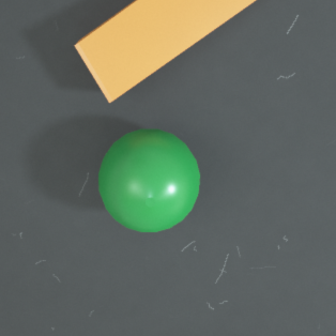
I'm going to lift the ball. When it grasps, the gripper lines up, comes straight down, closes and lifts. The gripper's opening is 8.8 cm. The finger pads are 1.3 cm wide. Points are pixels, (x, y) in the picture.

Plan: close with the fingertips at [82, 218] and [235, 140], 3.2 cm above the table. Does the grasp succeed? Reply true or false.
true
